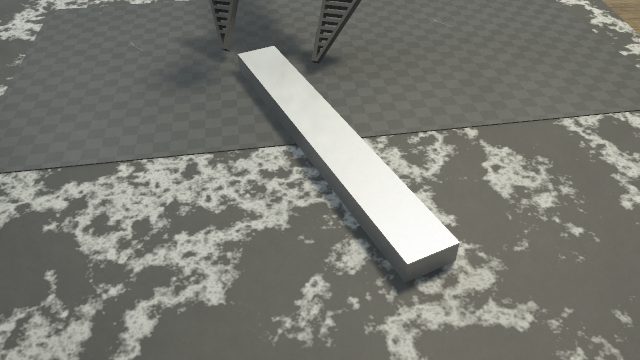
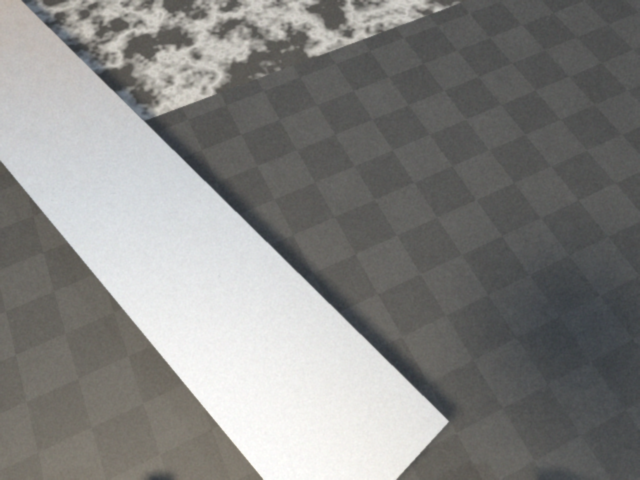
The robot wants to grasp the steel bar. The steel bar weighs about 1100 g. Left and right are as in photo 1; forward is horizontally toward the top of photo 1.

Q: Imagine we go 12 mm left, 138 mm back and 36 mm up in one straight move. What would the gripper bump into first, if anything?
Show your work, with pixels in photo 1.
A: Path of the gripper's tip: (269, 55) to (231, 108)
Height above the table: 10 mm to 45 mm
Nothing is in the way.
Answer: Nothing
